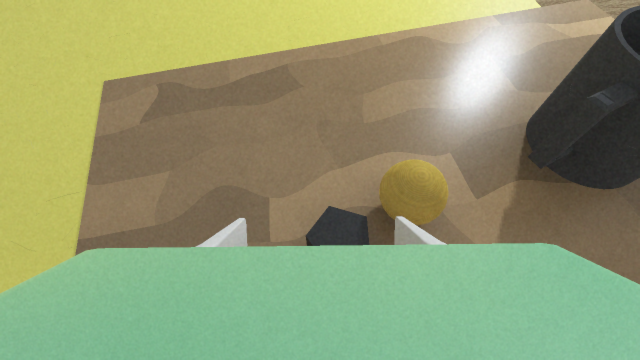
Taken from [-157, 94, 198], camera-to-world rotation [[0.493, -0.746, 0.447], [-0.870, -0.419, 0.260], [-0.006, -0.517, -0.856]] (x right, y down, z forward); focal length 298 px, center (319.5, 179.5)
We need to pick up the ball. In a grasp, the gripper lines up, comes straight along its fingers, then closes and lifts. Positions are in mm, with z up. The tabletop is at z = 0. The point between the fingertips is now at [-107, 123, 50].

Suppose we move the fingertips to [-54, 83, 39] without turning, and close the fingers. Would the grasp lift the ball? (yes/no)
no

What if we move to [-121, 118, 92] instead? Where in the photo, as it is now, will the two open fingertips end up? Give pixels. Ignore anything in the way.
[209, 227] and [414, 225]

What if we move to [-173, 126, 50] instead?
[148, 357] and [329, 355]

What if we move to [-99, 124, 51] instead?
[253, 219] and [399, 217]

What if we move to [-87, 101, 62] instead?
[300, 211] and [456, 210]
